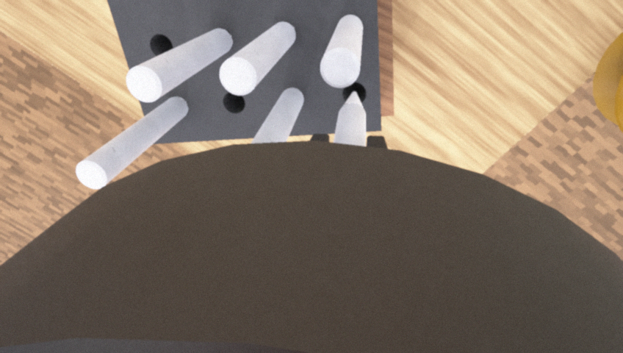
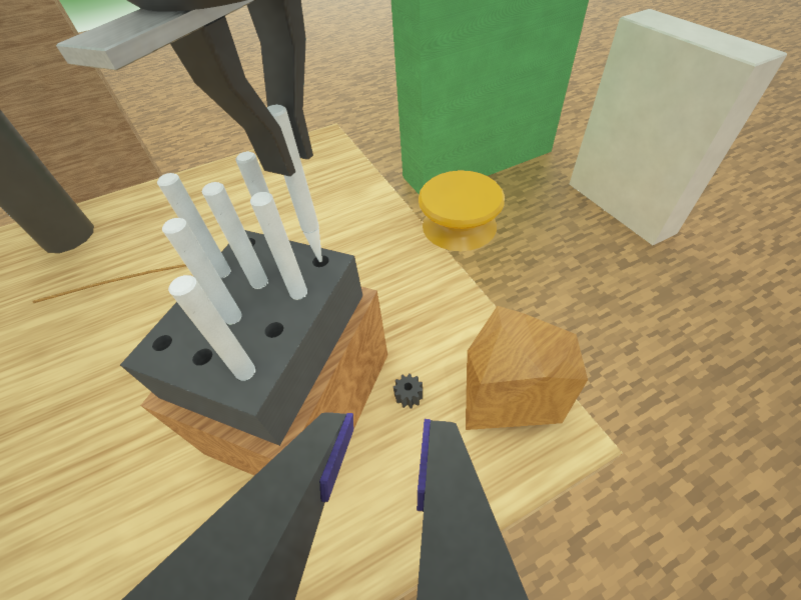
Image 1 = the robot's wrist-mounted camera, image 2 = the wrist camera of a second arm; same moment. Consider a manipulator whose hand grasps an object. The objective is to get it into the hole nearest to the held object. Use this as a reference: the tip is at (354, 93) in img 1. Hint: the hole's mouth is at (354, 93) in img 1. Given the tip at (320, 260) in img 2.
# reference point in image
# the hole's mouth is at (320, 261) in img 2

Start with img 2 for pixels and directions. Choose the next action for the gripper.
It's lined up and straight, so push it straight in.
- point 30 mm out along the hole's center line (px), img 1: (352, 116)
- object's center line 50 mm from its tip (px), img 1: (350, 134)
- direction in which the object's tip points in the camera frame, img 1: [0.12, -0.47, 0.87]
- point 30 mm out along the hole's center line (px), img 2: (310, 227)
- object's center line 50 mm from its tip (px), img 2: (301, 200)
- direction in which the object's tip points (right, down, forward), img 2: [0.06, 0.63, 0.78]
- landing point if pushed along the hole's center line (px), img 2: (320, 261)
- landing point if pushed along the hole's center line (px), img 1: (354, 93)
